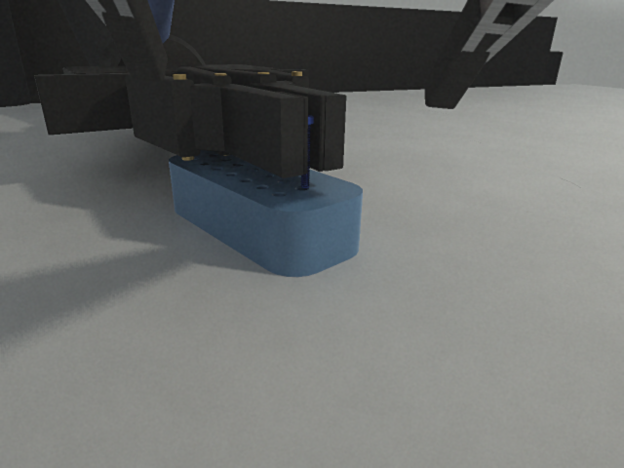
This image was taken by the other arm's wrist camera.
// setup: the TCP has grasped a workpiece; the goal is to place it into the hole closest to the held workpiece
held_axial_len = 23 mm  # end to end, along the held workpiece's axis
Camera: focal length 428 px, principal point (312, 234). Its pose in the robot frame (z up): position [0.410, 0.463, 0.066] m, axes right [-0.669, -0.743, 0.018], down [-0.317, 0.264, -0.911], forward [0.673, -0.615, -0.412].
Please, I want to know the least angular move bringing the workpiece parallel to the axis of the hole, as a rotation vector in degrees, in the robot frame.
[0, 0, 0]
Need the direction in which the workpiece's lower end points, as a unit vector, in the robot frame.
[0.00, 0.00, -1.00]
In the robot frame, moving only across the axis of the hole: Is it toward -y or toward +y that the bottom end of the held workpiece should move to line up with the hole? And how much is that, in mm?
0.4 mm -y
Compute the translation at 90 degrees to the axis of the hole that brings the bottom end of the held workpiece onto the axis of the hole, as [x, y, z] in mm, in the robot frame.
[2.0, -0.4, 0.0]
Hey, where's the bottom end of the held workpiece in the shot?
(305, 186)
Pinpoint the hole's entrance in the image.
(302, 188)
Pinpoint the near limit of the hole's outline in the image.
(302, 190)
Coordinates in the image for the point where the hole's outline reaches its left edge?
(296, 188)
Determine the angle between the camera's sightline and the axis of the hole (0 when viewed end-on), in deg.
72
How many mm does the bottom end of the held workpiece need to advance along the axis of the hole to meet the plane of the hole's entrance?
1.1 mm
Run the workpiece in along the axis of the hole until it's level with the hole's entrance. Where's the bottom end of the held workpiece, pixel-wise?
(305, 190)
